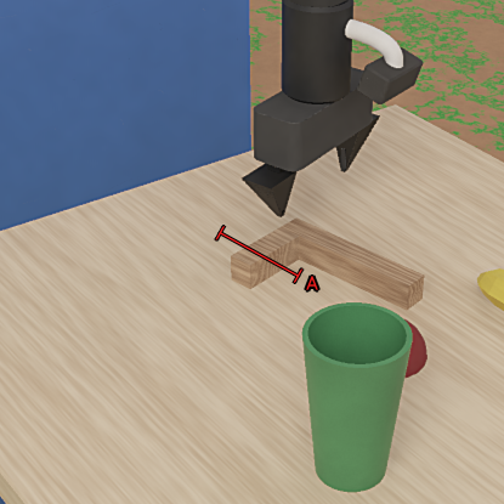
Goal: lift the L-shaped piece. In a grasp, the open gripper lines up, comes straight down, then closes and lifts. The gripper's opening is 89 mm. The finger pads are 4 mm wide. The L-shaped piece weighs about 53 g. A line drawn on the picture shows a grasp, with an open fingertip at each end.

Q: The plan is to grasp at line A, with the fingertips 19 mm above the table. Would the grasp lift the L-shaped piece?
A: Yes.
